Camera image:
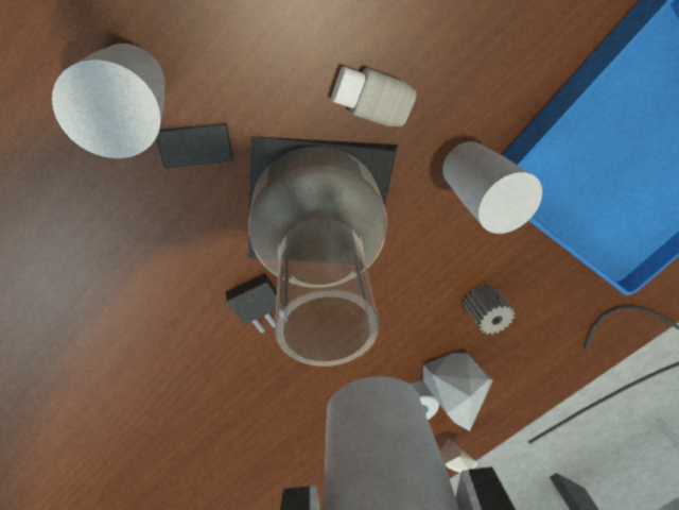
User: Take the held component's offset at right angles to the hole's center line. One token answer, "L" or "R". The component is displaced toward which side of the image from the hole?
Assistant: R
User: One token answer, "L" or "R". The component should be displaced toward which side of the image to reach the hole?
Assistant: L
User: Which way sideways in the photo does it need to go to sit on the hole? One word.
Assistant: left
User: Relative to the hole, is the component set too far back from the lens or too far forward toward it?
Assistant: Too far forward toward the lens, 3.0 mm.
